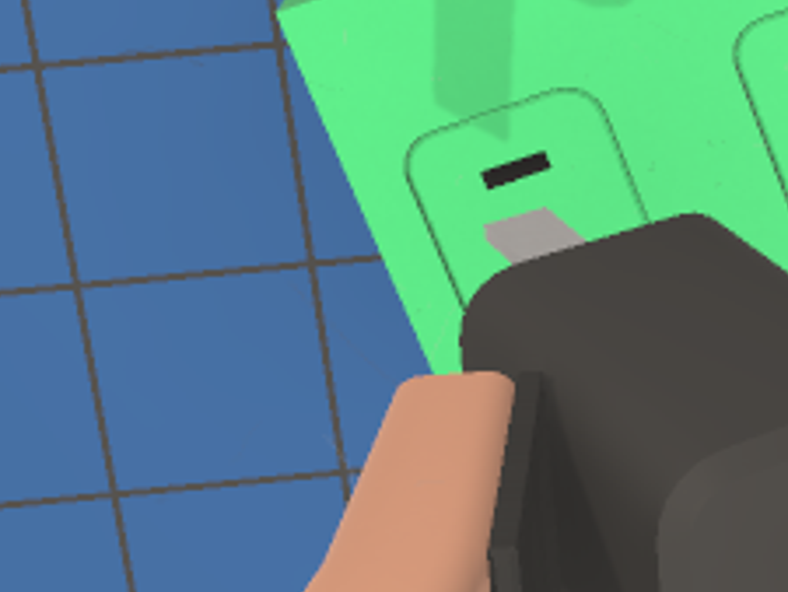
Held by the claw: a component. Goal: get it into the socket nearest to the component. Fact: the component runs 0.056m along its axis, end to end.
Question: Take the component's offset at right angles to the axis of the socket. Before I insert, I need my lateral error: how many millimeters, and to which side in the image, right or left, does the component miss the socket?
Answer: 0.6 mm, left
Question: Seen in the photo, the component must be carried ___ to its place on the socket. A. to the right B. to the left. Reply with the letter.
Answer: A
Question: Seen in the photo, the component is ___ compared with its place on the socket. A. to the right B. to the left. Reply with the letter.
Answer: B
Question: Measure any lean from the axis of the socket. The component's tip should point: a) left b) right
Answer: b
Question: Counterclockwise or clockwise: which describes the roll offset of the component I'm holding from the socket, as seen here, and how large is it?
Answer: Clockwise, 16.5°.
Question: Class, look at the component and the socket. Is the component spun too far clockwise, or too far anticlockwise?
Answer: clockwise
